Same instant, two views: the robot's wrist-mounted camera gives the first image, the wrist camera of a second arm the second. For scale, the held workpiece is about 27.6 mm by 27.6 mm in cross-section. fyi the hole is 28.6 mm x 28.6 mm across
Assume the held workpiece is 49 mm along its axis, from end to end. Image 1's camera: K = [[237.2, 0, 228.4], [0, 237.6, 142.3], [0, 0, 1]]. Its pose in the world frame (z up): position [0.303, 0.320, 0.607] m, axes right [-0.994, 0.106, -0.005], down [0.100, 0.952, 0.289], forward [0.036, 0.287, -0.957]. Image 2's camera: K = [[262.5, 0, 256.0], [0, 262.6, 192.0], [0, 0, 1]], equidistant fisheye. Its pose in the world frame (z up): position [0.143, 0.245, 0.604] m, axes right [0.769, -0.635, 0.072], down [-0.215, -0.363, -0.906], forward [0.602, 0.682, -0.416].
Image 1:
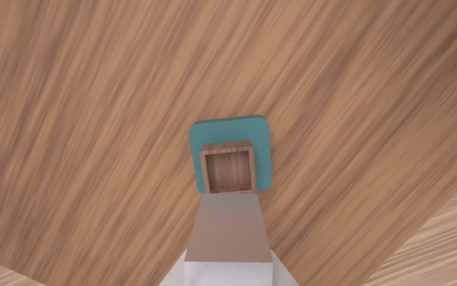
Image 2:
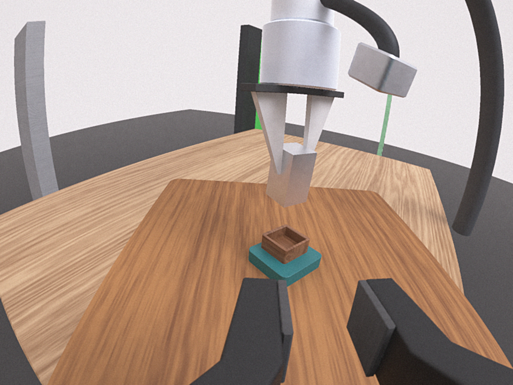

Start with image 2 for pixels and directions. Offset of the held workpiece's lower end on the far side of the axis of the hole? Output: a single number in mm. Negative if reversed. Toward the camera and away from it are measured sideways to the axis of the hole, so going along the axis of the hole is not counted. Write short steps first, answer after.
Image 2: leading end at (285, 197), hole at (286, 236)
Image 1: leading end at (229, 218), hole at (228, 173)
Let g be the gap along the axis, d the offset away from image 2's camera, and s the offset to the right in image 2
s ≈ -5.7 mm
In image 2 it looks 36.0 mm out along the axis: 0.83 g + 0.55 d + 0.01 s = 36.0
In image 1 it looks 0.8 mm across the axis (right is positive): -0.68 d - 0.74 s = 0.8
Solving: g = 40.1 mm, d = 5.0 mm
So: 5.0

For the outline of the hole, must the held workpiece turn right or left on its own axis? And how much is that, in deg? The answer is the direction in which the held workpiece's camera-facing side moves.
6 deg right

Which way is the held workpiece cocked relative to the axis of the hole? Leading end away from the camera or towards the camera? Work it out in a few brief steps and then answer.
If it were straight, the held workpiece would be seen about 65° from end-on
It's seen about 62° from end-on
Its back end leans 65 - 62 = 3° towards the camera, so its leading end points away from the camera
So: Away

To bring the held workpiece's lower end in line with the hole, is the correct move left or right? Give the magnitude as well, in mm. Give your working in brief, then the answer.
Leading end at (285, 197), hole at (286, 236)
Gap along the axis ≈ 39.9 mm
Pushed straight in, it lands at (281, 233)
Its miss has a component of 5.7 px left
Scale that way ≈ 1.0 px/mm
Offset = 5.7 / 1.0 = 5.7 mm
So: 5.7 mm right

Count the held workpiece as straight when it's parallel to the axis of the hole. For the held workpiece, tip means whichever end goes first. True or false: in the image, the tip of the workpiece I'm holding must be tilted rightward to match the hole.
True

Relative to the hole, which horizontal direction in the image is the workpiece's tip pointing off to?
Left
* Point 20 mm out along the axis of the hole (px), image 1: (228, 187)
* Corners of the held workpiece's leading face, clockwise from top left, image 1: (203, 193), (257, 193), (255, 241), (204, 241)
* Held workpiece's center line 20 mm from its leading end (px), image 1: (229, 242)
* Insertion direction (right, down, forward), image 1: [0.01, -0.29, 0.96]
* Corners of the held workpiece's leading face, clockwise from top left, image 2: (265, 193), (287, 188), (306, 201), (283, 207)
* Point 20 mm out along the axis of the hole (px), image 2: (288, 219)
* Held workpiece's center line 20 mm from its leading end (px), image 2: (289, 178)
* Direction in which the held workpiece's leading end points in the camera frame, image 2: [-0.12, 0.88, 0.46]
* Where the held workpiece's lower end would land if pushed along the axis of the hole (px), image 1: (230, 183)

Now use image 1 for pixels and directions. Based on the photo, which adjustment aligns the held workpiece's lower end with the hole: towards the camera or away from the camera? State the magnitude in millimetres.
7.5 mm towards

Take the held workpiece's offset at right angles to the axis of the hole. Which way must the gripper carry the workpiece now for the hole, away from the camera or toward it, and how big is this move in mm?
Toward the camera, 7.5 mm.
